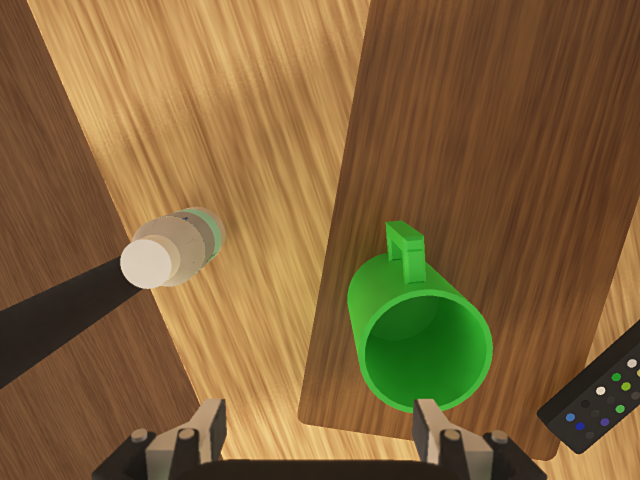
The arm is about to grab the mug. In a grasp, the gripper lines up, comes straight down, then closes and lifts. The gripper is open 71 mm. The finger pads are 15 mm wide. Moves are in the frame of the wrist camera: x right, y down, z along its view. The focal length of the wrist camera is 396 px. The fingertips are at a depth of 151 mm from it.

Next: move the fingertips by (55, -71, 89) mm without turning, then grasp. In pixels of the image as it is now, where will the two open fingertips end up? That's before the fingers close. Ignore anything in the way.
(352, 234) and (469, 234)

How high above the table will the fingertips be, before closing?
69 mm

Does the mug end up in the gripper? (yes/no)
yes

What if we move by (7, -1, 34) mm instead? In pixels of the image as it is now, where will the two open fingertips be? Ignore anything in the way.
(258, 381) and (410, 382)
